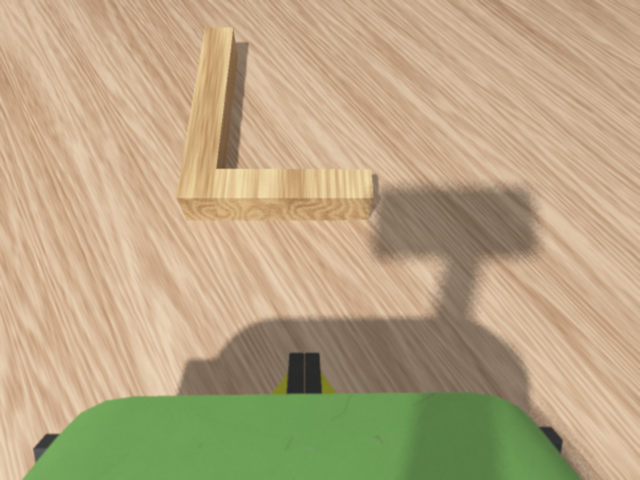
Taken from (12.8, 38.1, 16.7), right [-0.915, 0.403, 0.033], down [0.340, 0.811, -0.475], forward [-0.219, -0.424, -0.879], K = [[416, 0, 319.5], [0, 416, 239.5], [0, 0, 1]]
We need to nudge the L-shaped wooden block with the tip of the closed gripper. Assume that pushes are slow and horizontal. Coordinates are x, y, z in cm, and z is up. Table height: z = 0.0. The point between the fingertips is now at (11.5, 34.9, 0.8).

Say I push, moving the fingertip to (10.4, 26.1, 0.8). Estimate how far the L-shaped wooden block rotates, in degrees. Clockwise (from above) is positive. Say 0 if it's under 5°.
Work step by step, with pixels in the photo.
The push goes from (304, 361) to (254, 177).
In the photo, it goes mostly up.
The center of mass is at (241, 143).
The push's line passes through the center of mass.
Pushing up, through the center of mass, slides it with almost no turn.
Answer: 0
